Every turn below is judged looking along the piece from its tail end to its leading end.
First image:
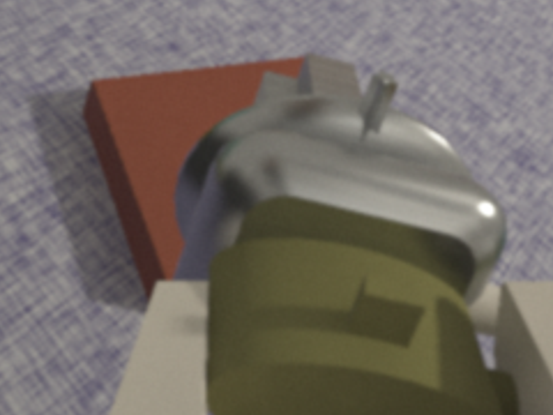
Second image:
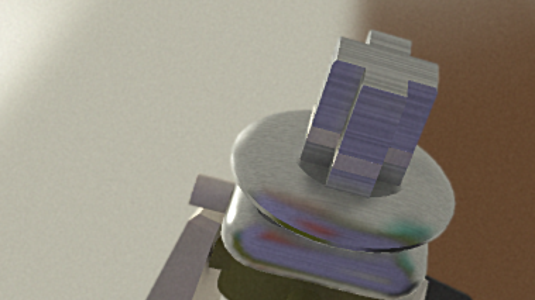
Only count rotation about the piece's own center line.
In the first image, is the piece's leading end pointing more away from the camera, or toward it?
Away

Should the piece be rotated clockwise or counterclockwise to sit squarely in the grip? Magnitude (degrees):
Counterclockwise, 16°

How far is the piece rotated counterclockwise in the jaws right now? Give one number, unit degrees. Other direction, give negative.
-16
